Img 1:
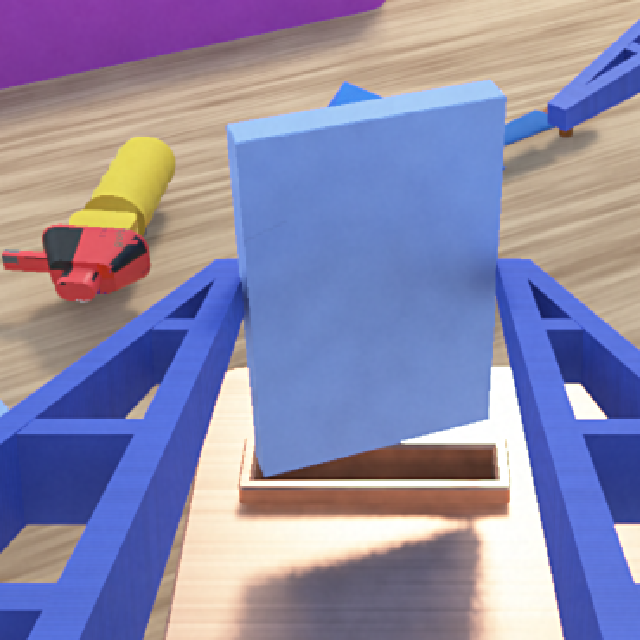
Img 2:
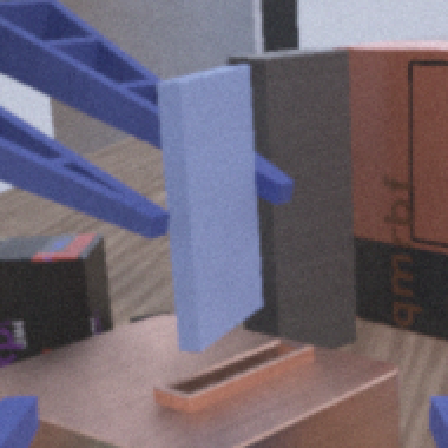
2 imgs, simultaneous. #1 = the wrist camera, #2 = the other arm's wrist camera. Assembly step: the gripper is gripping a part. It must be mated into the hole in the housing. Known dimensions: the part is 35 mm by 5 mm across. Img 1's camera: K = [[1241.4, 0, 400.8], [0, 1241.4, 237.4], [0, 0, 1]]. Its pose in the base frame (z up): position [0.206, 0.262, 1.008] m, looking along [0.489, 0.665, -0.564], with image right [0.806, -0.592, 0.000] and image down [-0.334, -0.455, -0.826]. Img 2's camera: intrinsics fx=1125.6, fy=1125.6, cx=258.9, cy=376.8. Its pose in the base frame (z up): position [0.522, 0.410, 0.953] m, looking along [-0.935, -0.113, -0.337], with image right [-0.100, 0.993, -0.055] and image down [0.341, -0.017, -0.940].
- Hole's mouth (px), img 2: (236,365)
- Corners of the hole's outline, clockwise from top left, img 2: (166,385), (279,340), (301,345), (188,392)
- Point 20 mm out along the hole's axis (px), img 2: (231,278)

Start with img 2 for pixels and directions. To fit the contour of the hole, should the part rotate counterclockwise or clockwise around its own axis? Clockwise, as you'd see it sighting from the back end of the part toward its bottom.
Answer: Clockwise

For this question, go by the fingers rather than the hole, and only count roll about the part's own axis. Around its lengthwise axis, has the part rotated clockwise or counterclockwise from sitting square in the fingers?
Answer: Counterclockwise
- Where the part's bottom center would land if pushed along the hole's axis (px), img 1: (374,477)
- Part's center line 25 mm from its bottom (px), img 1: (372,304)
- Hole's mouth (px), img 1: (375,461)
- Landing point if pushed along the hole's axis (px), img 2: (225,362)
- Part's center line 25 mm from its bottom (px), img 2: (215,217)
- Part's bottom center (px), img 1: (374,437)

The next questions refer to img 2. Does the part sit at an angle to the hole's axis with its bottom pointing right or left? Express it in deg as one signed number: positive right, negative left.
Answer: 0
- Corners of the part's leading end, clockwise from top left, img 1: (255,455), (476,400), (489,421), (264,478)

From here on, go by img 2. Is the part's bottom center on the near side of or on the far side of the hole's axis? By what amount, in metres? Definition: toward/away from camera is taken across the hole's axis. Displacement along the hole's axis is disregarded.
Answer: Far side, 0.0024 m

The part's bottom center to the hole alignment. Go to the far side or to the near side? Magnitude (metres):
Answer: Near side, 0.0024 m
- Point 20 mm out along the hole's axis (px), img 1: (373,361)
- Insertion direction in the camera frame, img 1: [0.00, 0.83, 0.56]
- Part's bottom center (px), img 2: (223,327)

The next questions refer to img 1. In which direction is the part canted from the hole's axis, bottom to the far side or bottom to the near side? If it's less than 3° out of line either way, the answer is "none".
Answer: none
